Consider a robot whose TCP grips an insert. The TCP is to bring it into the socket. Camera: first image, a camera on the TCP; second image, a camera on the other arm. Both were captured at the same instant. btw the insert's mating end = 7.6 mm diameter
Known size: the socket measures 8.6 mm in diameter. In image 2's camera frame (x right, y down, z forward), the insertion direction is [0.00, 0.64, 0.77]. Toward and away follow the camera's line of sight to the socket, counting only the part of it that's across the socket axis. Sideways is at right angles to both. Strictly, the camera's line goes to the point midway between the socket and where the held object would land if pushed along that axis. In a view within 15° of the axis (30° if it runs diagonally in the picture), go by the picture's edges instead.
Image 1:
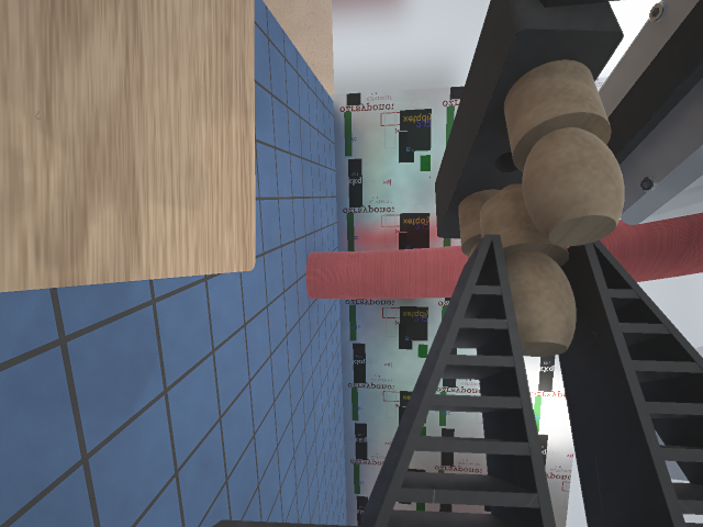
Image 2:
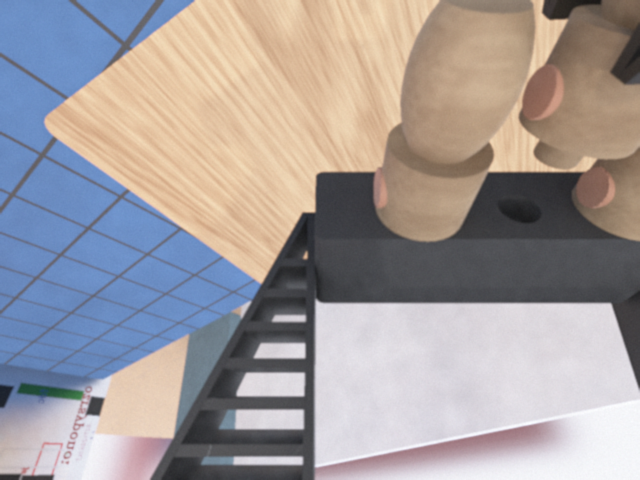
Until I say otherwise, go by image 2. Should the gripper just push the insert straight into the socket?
No. Swing the insert's rear end 3.1 degrees closer to the camera, pivoting on its tip. Move the insert 1.6 mm closer to the camera. Then slide it straight in.
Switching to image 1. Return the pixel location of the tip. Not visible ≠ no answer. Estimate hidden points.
[514, 192]
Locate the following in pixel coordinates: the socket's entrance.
[510, 162]
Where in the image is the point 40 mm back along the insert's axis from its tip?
[536, 340]
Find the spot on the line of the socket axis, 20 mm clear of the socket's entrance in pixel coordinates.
[520, 221]
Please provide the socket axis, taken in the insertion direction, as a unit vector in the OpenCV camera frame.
[0.07, -0.89, 0.45]
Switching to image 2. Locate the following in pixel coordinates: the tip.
[554, 158]
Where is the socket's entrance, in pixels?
[518, 208]
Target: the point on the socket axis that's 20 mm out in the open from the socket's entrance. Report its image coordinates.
[577, 120]
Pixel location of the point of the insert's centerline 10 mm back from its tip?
[590, 104]
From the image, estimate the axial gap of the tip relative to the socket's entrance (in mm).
11.9 mm
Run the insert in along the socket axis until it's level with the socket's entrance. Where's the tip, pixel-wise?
[522, 204]
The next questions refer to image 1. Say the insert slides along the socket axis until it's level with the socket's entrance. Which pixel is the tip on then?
[508, 158]
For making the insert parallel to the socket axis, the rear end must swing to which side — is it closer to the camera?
No
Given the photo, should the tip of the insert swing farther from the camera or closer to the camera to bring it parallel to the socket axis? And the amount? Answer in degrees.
Closer, 3.0 degrees
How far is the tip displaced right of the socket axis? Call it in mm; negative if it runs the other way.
-0.4
